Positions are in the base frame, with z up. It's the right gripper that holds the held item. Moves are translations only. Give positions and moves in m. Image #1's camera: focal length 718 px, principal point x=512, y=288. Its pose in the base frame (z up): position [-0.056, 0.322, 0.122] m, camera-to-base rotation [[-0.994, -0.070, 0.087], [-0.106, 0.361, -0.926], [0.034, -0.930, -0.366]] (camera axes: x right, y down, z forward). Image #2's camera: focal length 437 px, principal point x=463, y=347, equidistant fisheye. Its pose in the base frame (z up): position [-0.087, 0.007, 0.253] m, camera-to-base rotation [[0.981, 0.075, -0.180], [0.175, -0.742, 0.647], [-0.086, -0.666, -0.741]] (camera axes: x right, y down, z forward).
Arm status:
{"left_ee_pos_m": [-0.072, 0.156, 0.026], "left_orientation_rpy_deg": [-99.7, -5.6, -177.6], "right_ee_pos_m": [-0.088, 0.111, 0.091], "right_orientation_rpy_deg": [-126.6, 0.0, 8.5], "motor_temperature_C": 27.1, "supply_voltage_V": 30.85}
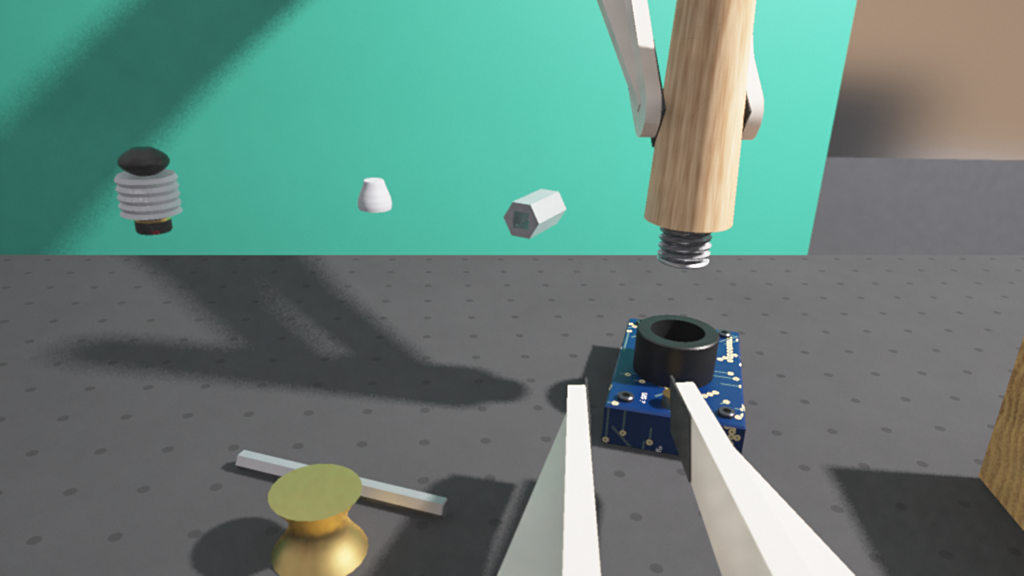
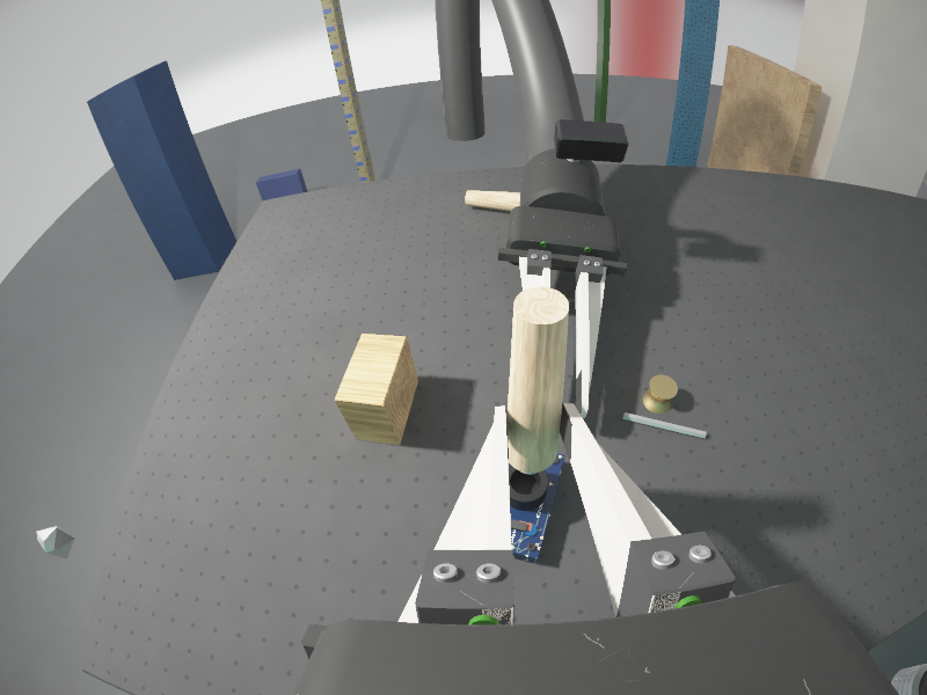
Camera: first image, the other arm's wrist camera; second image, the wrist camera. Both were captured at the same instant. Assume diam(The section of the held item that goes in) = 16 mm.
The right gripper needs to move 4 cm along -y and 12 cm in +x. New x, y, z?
[0.032, 0.071, 0.091]
